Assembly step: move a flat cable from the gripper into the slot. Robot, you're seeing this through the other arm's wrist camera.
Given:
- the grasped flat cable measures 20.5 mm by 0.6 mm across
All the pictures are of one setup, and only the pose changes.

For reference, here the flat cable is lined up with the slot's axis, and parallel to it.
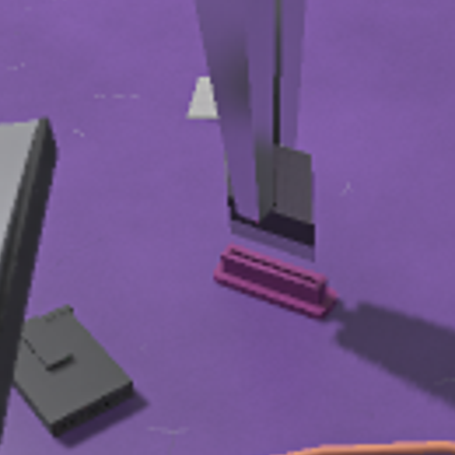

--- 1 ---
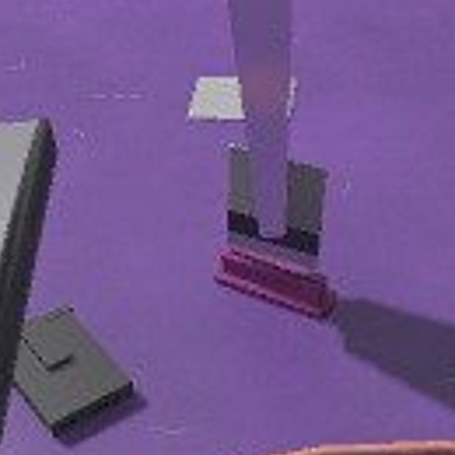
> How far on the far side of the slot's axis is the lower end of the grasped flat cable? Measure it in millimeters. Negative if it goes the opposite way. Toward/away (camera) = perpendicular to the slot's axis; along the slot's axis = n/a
0.1

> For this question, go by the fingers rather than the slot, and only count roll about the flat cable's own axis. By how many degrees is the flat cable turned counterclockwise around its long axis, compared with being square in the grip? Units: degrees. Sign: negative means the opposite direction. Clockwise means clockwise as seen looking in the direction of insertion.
-24

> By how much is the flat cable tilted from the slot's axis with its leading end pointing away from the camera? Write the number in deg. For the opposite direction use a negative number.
4

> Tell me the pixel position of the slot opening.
[273, 265]

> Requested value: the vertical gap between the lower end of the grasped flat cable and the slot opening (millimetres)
2.5 mm

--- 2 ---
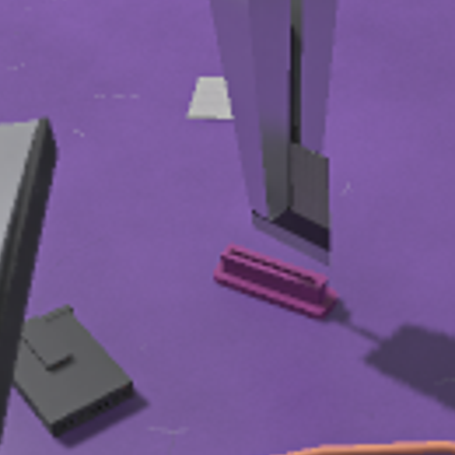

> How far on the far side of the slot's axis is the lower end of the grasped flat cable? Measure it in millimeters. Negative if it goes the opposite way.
-4.9

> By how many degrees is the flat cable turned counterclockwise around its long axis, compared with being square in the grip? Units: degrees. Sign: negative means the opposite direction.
5

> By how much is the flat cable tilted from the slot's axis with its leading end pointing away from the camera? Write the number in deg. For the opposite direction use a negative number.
1

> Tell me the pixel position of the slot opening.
[273, 265]

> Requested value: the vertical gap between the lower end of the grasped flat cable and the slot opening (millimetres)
9.2 mm

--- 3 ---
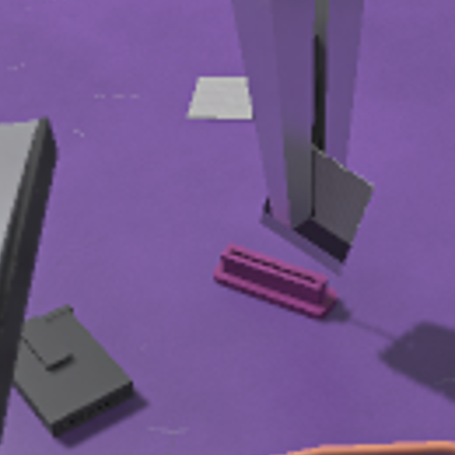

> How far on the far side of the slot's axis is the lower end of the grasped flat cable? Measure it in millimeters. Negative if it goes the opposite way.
-3.7

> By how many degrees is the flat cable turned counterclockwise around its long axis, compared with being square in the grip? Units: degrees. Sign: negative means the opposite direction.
12

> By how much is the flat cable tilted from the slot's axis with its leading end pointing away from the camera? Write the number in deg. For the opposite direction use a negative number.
10

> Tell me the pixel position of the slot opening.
[273, 265]

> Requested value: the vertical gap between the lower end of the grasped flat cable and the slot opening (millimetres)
7.6 mm

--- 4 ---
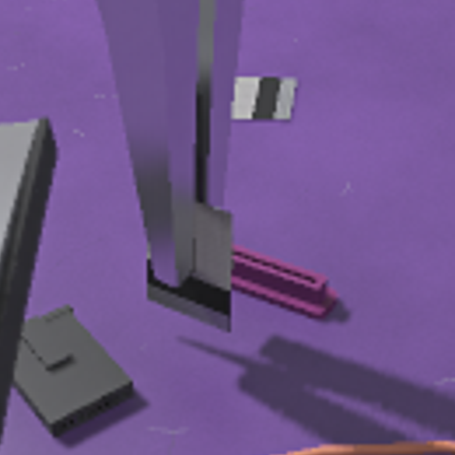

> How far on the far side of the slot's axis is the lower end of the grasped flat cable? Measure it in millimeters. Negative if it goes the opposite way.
-13.9

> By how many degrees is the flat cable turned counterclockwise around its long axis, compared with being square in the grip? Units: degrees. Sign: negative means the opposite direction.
-4

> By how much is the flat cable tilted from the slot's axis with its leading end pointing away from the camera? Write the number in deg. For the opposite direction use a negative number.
-9

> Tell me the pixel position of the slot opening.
[273, 265]

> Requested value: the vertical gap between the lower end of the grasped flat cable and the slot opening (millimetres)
0.7 mm
